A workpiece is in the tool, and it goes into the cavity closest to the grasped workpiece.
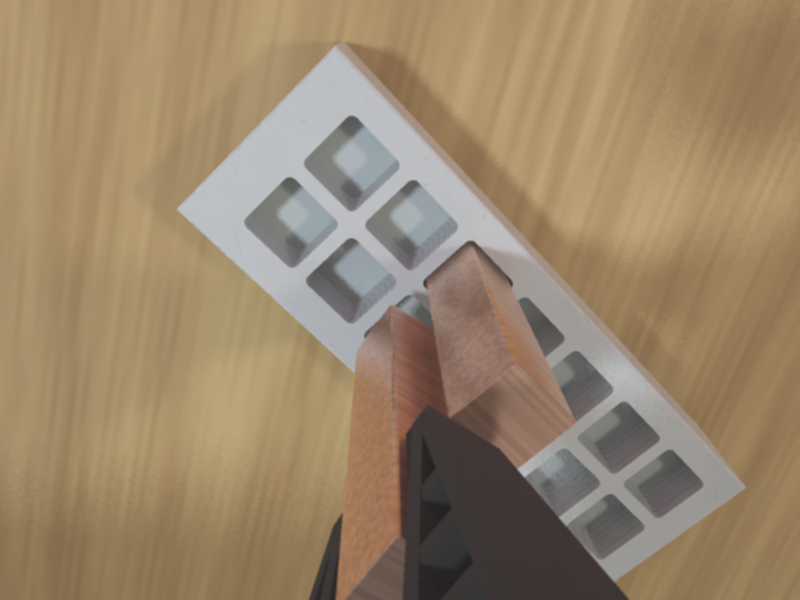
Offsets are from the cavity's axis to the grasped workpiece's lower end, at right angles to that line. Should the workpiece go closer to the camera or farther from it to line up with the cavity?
Farther

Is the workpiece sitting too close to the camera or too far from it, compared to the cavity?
Too close

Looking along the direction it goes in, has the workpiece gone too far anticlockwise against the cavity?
Yes

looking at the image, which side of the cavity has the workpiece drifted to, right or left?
left

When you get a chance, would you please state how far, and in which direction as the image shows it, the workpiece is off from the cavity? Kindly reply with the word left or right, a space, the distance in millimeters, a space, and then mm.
left 2.4 mm

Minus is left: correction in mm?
2.4 mm
